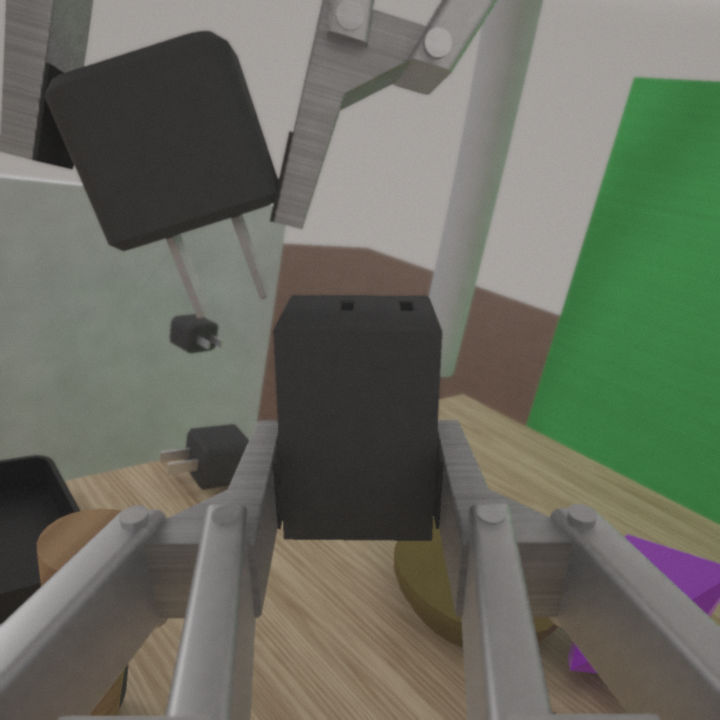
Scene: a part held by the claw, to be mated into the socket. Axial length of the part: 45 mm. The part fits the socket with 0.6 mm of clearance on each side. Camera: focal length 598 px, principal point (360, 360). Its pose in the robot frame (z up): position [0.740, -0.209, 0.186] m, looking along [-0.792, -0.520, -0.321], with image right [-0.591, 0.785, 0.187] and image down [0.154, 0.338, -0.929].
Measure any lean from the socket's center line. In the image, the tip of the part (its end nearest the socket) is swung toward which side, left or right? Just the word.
right

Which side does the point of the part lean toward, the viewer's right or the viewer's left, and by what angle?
The viewer's right, 16°

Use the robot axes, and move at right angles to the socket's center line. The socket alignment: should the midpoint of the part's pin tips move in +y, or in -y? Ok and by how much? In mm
+y, 17.4 mm

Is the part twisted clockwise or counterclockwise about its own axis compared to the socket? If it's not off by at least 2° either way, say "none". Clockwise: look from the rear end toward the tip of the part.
counterclockwise

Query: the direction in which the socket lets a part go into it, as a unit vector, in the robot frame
[-0.12, 0.14, -0.98]

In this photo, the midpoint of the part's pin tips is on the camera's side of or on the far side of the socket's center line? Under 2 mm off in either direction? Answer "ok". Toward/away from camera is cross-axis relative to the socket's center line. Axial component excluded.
camera's side

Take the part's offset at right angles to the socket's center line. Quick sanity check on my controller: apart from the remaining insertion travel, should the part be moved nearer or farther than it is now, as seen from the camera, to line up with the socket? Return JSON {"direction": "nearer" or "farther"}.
{"direction": "farther"}

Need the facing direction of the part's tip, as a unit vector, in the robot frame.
[-0.27, 0.37, -0.89]

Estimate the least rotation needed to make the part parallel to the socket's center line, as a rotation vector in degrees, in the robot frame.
[-14, -9, 0]
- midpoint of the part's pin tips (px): (234, 305)
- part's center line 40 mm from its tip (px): (155, 95)
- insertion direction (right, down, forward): [0.00, 0.94, 0.34]
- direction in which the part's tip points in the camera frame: [0.29, 0.91, 0.31]
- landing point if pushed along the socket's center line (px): (235, 316)
